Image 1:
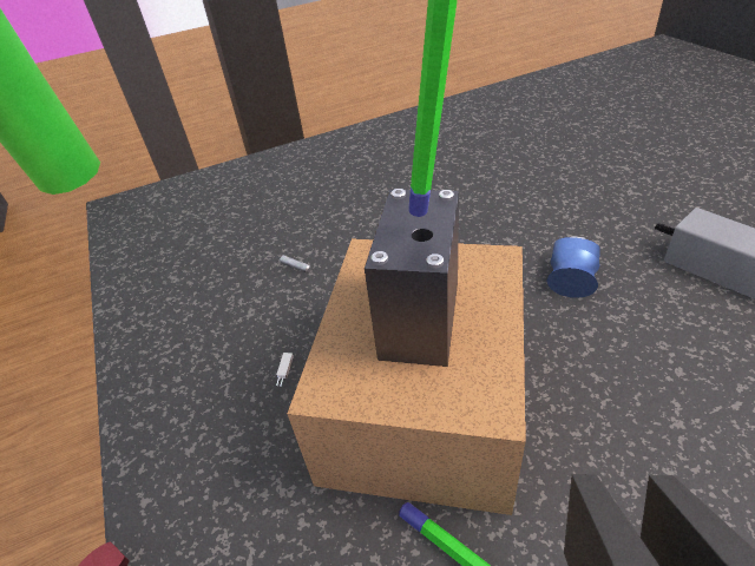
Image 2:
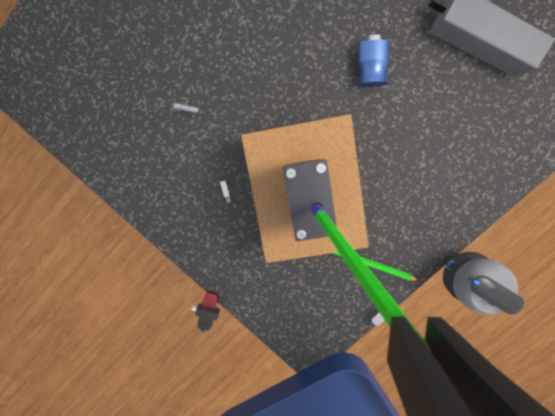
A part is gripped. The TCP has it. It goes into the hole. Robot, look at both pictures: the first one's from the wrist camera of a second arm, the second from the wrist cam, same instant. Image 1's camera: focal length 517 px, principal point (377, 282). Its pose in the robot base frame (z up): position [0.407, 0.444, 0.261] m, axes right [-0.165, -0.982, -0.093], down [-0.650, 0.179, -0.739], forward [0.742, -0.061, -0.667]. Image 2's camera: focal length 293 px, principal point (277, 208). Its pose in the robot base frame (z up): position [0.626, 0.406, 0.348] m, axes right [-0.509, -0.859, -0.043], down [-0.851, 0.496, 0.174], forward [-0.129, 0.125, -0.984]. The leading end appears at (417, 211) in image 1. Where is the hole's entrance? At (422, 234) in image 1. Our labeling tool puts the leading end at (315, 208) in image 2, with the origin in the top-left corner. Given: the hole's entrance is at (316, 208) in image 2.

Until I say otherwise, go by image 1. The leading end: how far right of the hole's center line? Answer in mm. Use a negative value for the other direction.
-1.3
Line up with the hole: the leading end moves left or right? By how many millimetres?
1.3 mm right
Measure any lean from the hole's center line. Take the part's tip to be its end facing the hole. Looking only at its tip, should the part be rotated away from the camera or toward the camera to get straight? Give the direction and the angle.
Toward the camera, 14°
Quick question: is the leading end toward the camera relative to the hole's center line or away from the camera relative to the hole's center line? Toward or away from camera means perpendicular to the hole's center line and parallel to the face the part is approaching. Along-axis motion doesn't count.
Away
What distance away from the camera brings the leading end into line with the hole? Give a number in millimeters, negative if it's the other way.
-2.6
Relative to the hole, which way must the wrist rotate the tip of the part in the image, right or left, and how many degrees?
Right, 6 degrees
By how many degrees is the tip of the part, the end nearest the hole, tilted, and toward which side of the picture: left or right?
6° to the left
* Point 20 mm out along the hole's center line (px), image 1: (420, 195)
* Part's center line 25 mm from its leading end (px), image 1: (423, 166)
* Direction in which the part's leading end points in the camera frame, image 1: [-0.01, 0.55, 0.83]
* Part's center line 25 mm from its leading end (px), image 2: (325, 222)
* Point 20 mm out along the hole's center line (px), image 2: (319, 213)
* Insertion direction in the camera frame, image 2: [0.04, -0.17, 0.98]
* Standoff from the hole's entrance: 10.6 mm
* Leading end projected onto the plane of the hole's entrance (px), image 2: (314, 205)
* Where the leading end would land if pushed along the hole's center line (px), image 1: (418, 231)
